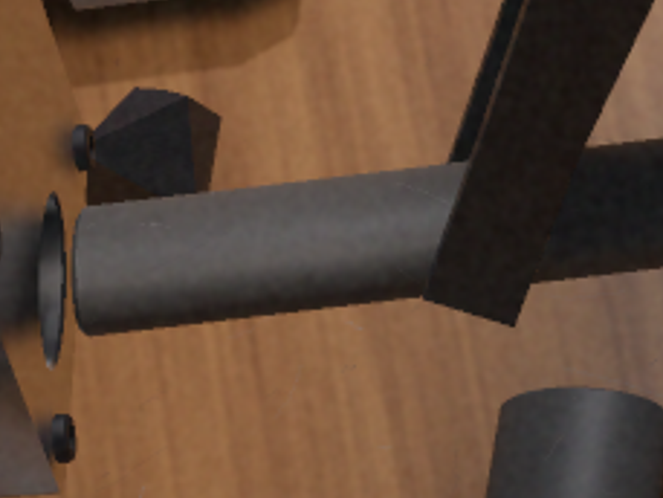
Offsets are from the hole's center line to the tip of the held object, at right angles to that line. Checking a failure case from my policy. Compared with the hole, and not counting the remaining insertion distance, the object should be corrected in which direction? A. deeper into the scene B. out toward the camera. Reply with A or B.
B

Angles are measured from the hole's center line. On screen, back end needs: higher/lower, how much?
Lower, 2°

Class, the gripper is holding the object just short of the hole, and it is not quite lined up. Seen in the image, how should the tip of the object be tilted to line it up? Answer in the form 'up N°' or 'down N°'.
up 2°

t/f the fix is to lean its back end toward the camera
true

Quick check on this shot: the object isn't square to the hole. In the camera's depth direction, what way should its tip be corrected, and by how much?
Away from the camera, 3°

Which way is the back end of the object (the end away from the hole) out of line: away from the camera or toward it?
Away from the camera

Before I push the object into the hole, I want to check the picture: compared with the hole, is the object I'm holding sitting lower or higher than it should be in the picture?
higher

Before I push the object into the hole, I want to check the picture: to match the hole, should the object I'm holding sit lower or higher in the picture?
lower
